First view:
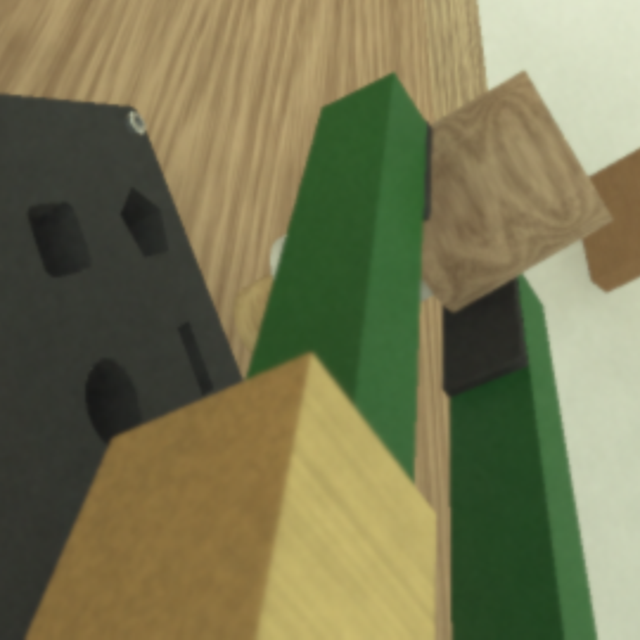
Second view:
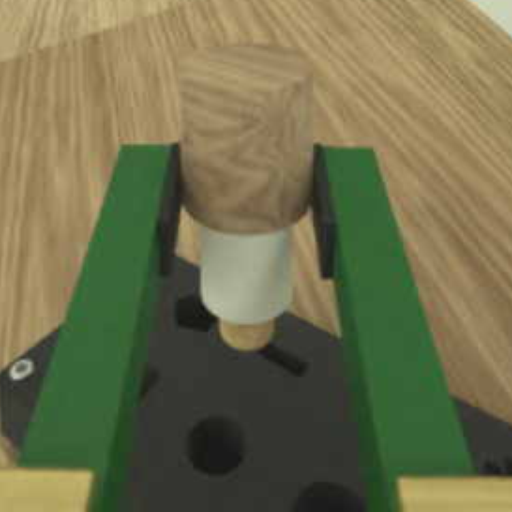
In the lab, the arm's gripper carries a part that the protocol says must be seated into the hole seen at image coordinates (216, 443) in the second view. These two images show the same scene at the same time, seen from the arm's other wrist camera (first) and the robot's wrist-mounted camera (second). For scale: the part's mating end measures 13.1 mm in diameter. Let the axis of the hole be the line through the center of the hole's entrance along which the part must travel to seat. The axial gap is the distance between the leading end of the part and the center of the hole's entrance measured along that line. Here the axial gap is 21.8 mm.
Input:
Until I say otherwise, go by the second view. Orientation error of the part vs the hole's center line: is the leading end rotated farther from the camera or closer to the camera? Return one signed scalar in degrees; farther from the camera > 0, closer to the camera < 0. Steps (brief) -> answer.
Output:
Leading end at [246, 329]
50 mm back along its center line: [246, 136]
If it were straight, that would be at [246, 136]
The difference has a component of 0.0 px closer to the camera
At about 2.04 px/mm, that's 0.0 / 2.04 = 0.0 mm
Its back end leans asin(0.0 / 50) = 0° that way
Answer: 0
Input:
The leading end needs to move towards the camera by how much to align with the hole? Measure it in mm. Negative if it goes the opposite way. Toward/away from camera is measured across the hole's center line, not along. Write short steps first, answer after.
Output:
The second view: leading end at [246, 329], hole at [216, 443]
The first view: leading end at [252, 325], hole at [114, 401]
Let g be the gap along the axis, d the offset away from the second view's camera, and s the offset to the right in the second view
s ≈ 7.3 mm
In the second view it looks 21.3 mm out along the axis: 0.66 g + 0.75 d - 0.02 s = 21.3
In the first view it looks 0.5 mm across the axis (down is positive): -0.58 d + 0.81 s = 0.5
Solving: g = 21.9 mm, d = 9.3 mm
Answer: 9.3
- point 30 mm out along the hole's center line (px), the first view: [265, 314]
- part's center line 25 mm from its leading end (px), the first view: [368, 257]
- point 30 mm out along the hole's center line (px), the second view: [215, 330]
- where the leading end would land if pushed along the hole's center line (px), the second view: [246, 406]
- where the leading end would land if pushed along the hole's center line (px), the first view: [151, 383]
